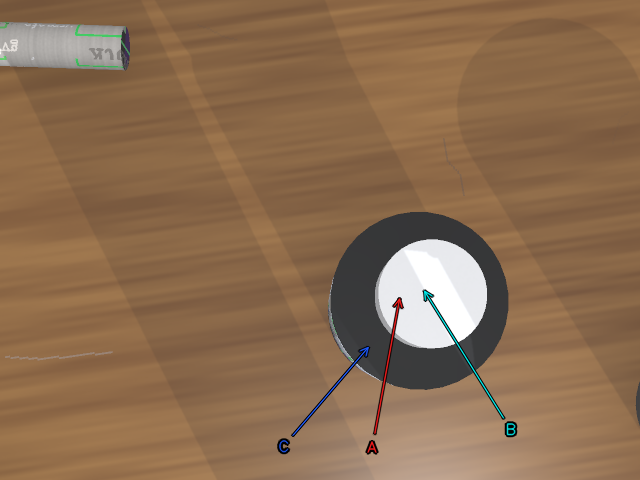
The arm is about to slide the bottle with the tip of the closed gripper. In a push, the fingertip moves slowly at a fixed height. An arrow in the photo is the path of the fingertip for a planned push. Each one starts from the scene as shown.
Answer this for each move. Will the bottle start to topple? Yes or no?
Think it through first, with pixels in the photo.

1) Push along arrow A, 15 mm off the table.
Center of mass: (410, 304)
Path: (374, 433) to (399, 299)
The push is 15 mm up, and the edge of the base is 26 mm past the center of mass.
Tipping takes table friction over about 1.7, and most tables have less.
Answer: No

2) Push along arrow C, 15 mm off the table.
Center of mass: (410, 304)
Path: (292, 435) to (368, 347)
The push is 15 mm up, and the edge of the base is 26 mm past the center of mass.
Tipping takes table friction over about 1.7, and most tables have less.
Answer: No
